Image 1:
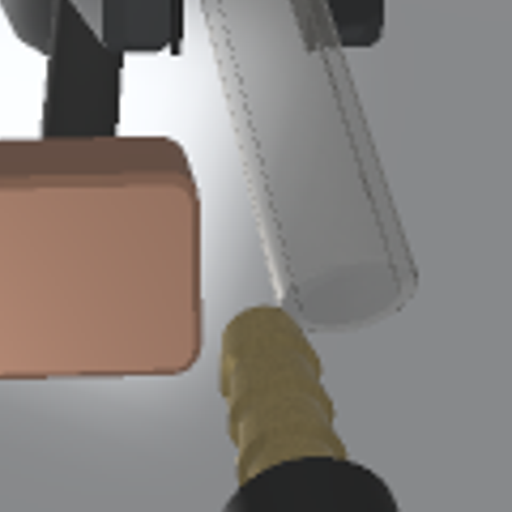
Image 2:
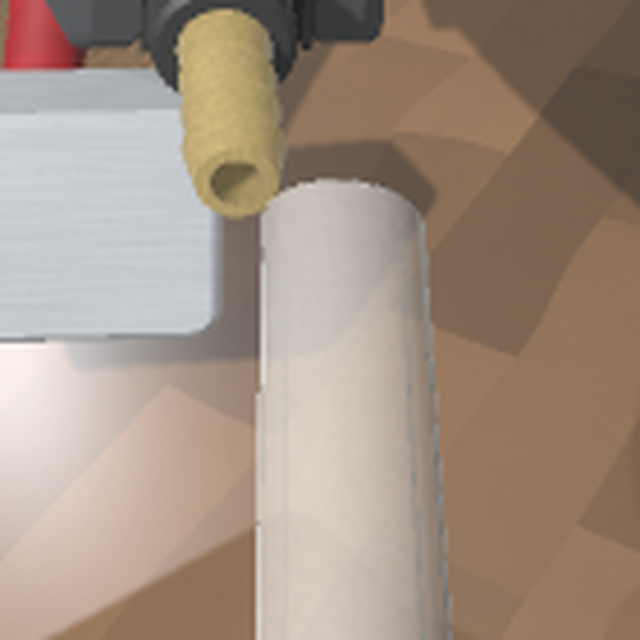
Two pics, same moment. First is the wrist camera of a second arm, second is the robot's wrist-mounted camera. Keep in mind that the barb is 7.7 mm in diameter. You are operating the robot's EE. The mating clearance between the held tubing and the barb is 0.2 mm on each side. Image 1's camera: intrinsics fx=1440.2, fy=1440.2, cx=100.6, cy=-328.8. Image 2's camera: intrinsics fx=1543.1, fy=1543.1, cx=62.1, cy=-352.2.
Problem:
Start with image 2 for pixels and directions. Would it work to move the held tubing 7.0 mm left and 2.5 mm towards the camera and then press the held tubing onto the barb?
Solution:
Not yet. Tilt the held tubing's back end 7° right and 19° towards the camera, pivoting on its leading end. Then make that move, and guide it straight on.
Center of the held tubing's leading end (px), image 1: (350, 299)
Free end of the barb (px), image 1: (260, 337)
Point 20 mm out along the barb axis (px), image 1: (219, 168)
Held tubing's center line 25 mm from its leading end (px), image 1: (272, 35)
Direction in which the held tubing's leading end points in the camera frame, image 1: [0.15, 0.62, -0.77]
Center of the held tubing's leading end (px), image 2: (342, 220)
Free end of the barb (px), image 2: (236, 183)
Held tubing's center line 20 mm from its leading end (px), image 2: (350, 527)
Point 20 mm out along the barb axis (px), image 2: (258, 411)
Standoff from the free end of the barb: 2.0 mm
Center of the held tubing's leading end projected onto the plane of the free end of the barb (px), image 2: (338, 200)
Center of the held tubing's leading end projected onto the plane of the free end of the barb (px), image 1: (356, 318)
